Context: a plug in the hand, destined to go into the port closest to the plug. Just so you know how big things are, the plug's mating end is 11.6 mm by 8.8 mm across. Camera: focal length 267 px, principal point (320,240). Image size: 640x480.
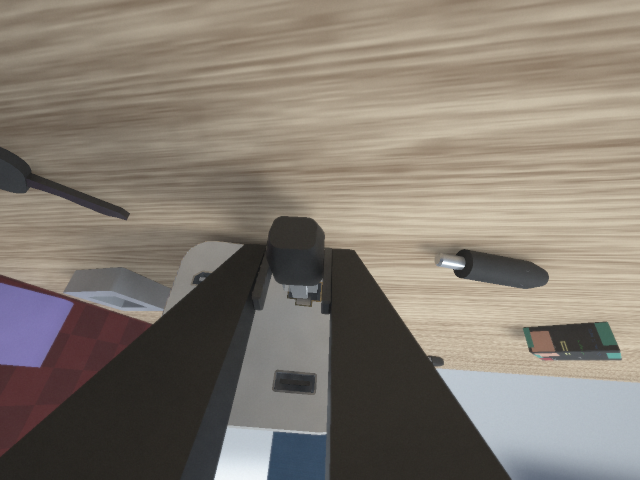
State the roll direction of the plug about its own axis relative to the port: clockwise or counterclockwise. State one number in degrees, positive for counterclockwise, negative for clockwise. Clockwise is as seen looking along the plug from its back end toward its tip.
+1
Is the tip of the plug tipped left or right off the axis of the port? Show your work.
Tip at (301,283)
30 mm back along its center line: (295,244)
If it were straight, that would be at (308,244)
The difference has a component of 12.2 px left
At about 3.82 px/mm, that's 12.2 / 3.82 = 3.2 mm
Its back end leans asin(3.2 / 30) = 6° that way, so its tip points right
=> Right
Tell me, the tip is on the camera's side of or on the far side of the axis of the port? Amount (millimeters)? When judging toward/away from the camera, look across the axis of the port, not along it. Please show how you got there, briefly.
Tip at (301,283), port at (305,290)
Gap along the axis ≈ 6.7 mm
Pushed straight in, it lands at (300,289)
Its miss has a component of 0.1 px away from the camera
Scale that way ≈ 2.53 px/mm
Offset = 0.1 / 2.53 = 0.0 mm
=> 0.0 mm
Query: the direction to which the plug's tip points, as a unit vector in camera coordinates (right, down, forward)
[-0.01, 0.48, 0.88]
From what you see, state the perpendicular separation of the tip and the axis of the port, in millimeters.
1.8
